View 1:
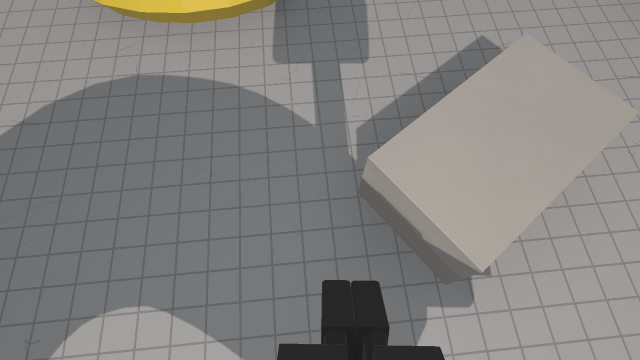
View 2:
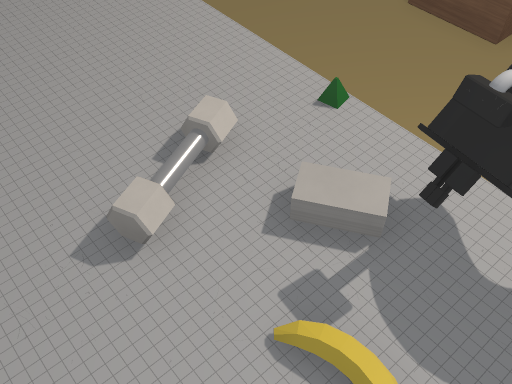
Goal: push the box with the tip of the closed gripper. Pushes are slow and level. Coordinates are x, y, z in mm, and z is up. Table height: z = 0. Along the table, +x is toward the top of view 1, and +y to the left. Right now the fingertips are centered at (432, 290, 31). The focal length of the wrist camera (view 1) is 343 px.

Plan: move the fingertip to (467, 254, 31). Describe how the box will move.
It slides along with almost no turn.

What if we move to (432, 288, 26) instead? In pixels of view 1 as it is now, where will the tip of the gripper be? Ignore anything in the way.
(354, 304)

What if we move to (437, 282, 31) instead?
(371, 286)

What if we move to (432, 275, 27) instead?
(391, 304)

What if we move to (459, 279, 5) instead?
(367, 239)
